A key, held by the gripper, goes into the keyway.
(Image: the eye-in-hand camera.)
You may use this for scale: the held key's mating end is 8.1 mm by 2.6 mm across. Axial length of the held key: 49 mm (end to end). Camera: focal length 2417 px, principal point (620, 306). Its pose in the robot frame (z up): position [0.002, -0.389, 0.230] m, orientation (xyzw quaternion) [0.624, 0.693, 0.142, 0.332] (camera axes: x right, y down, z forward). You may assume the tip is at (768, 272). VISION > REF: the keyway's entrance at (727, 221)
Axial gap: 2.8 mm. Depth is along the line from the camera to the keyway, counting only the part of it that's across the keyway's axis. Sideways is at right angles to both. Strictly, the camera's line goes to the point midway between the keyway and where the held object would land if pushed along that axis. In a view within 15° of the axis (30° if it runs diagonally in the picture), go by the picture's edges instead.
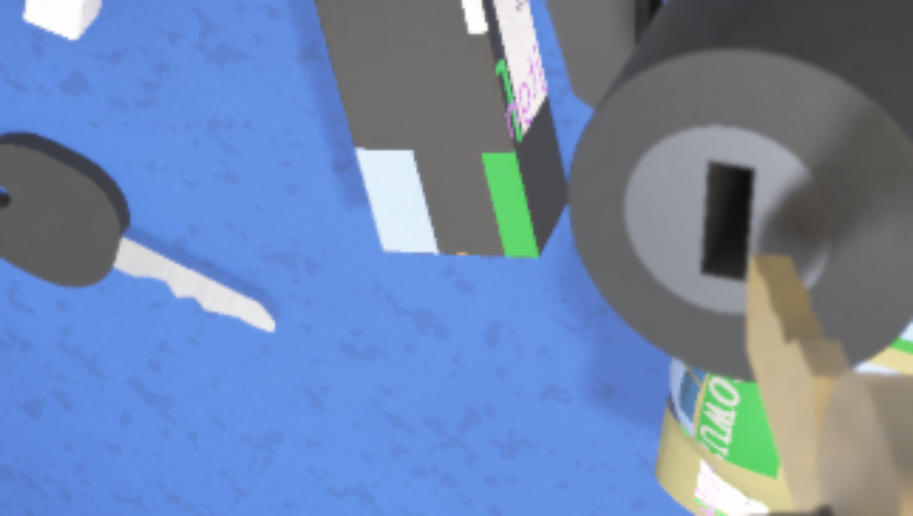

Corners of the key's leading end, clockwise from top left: (751, 253), (790, 256), (784, 290), (746, 287)
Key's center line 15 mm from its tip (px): (804, 381)
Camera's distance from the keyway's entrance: 16.0 cm
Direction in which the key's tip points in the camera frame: [-0.09, -0.45, 0.89]
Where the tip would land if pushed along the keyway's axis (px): (777, 251)
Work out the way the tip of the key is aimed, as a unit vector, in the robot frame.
[0.22, -0.36, -0.91]
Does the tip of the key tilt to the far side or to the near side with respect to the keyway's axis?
Far side
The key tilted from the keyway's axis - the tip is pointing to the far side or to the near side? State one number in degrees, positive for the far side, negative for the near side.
+12
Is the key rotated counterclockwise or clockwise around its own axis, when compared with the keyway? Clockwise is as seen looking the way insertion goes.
Clockwise
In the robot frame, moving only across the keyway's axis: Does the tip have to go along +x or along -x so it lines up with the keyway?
-x
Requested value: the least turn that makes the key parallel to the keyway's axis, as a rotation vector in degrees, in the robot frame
[21, 6, 3]
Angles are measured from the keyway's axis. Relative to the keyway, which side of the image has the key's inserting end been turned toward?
Left
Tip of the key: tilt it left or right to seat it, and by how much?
Right by 18°
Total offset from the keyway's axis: 3.9 mm
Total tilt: 22°
